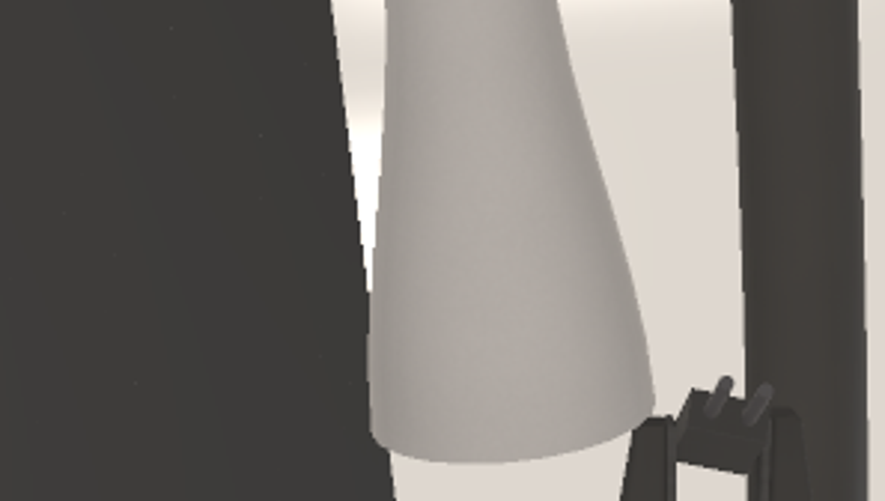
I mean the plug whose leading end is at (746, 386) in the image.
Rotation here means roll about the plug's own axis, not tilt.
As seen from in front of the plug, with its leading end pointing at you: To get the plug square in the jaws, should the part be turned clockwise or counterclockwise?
Counterclockwise

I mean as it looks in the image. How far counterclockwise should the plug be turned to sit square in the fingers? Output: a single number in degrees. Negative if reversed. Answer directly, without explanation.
15

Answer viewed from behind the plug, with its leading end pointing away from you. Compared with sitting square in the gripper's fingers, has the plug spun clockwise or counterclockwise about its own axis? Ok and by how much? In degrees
Counterclockwise, 15°
